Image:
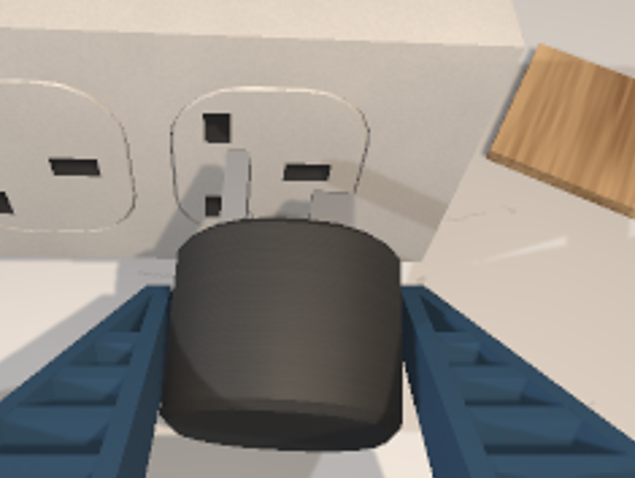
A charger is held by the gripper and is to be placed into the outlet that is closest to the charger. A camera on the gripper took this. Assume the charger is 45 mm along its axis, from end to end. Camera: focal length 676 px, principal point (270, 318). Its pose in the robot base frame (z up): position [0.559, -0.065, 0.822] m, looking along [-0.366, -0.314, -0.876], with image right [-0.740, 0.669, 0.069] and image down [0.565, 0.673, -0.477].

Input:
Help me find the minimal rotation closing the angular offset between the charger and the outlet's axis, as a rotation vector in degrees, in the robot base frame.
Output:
[8, -6, 4]

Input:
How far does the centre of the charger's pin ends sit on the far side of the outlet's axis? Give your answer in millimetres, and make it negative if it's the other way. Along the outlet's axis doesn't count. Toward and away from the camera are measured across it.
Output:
+0.9

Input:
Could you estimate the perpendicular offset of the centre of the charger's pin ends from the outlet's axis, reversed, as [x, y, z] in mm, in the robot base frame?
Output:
[3.5, -3.0, 0.4]

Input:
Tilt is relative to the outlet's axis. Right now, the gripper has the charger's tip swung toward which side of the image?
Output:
Right

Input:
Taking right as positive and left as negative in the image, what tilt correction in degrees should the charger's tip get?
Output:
-5.6°

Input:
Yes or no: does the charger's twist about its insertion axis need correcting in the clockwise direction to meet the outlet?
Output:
Yes

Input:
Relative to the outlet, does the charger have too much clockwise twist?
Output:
No.

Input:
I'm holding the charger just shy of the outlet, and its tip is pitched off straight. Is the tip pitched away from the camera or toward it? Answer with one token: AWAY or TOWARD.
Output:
TOWARD

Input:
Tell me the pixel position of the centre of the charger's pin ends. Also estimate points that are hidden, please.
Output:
(292, 193)

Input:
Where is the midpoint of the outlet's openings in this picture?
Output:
(267, 171)

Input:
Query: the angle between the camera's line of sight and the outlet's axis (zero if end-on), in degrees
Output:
49.3°

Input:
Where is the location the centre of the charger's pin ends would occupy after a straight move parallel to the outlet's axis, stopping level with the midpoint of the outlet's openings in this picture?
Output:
(291, 173)
